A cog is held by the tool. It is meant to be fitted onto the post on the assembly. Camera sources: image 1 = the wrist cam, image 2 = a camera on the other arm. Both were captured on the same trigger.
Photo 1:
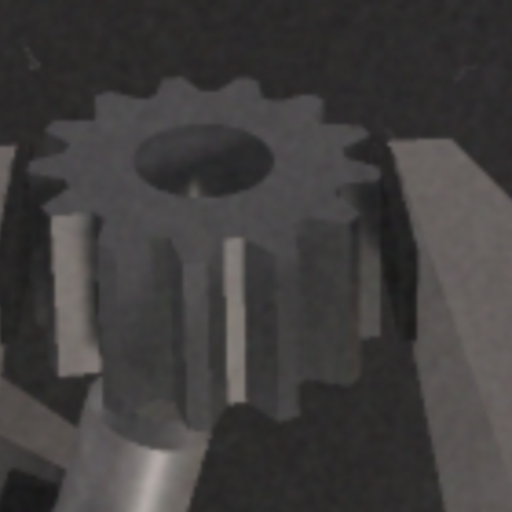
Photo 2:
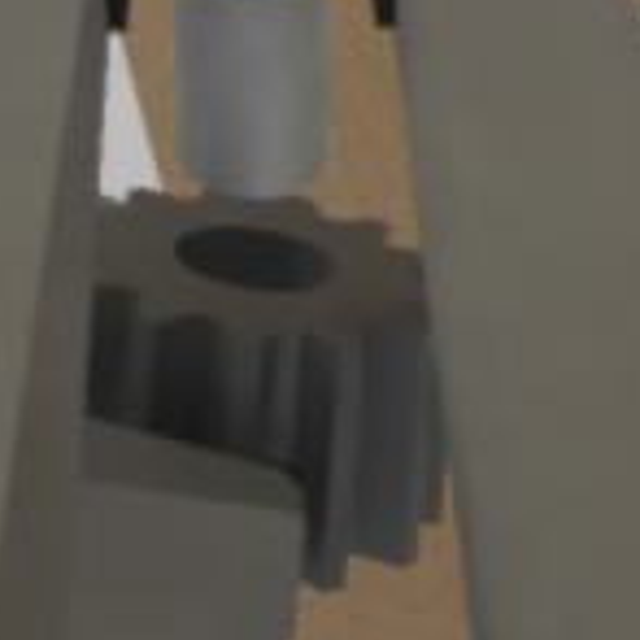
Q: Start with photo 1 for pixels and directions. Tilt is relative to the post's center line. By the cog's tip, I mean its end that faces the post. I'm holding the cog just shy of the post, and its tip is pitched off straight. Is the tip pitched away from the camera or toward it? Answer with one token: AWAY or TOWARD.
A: AWAY
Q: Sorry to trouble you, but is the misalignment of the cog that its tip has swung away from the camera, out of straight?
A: Yes
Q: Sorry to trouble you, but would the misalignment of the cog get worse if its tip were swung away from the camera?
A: Yes
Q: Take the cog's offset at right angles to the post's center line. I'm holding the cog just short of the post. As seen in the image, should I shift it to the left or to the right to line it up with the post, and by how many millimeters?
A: To the left, 2.8 mm
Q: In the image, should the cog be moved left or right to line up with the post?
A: Left
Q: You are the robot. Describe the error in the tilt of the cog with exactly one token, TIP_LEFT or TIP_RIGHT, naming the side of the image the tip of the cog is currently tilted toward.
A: TIP_RIGHT
